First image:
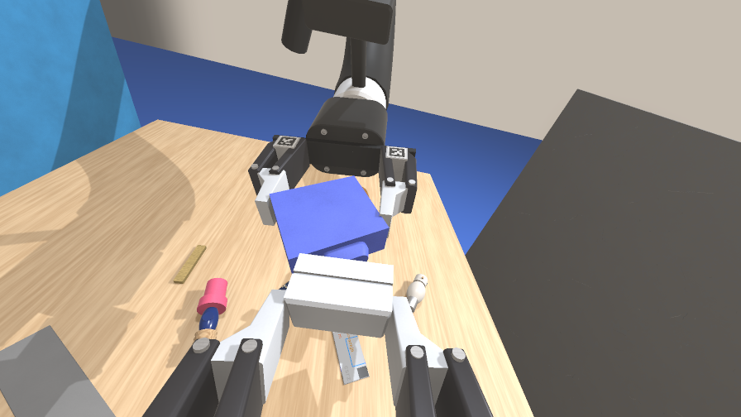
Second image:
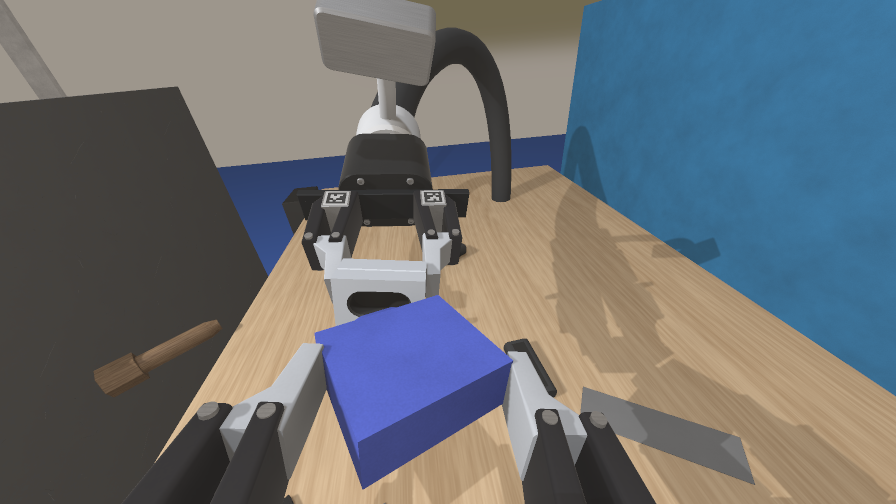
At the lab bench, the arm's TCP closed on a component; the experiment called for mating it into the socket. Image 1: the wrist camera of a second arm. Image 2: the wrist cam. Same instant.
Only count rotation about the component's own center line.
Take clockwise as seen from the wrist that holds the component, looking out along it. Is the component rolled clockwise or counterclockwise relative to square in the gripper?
Counterclockwise
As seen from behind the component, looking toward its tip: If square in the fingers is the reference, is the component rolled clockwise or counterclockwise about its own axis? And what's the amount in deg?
Counterclockwise, 3°
